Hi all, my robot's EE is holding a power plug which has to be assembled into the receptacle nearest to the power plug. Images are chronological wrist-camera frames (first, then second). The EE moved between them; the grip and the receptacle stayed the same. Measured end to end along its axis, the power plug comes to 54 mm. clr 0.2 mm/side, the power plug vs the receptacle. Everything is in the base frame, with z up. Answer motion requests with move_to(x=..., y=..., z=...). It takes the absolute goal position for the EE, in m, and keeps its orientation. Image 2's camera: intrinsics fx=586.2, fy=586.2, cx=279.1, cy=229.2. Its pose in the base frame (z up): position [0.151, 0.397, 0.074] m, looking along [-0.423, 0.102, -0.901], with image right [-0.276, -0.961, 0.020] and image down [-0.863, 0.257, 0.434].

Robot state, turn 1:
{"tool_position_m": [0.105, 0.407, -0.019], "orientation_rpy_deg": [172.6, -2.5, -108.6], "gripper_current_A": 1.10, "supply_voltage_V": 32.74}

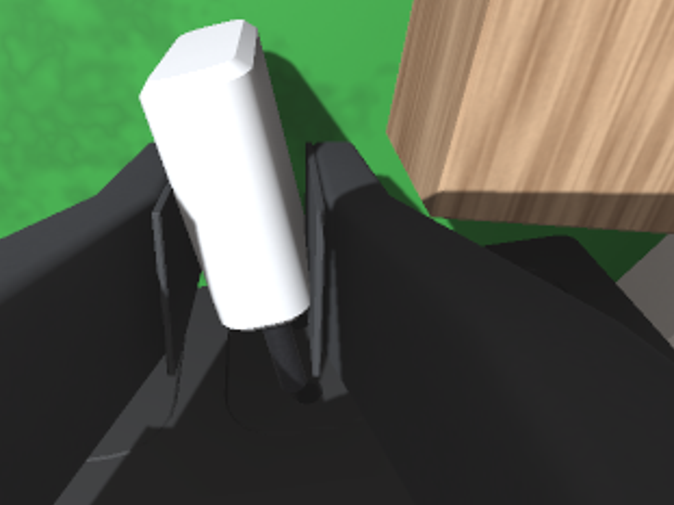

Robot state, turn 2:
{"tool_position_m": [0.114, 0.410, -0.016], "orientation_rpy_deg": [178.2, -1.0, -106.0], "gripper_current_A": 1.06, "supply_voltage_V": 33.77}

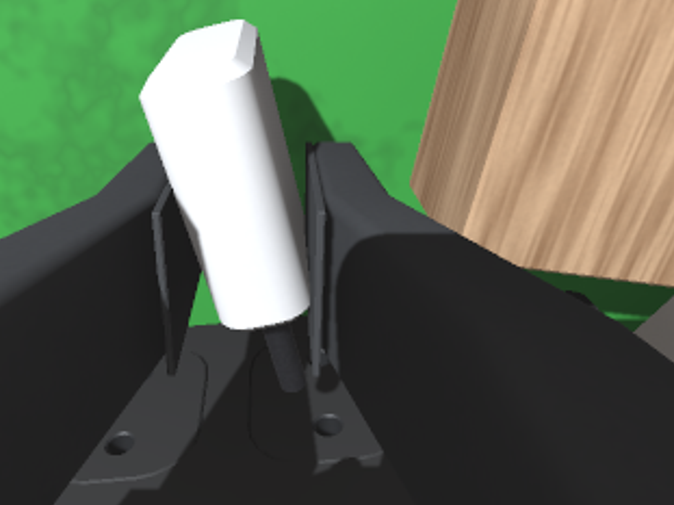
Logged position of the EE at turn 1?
[0.105, 0.407, -0.019]

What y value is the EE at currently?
0.410 m
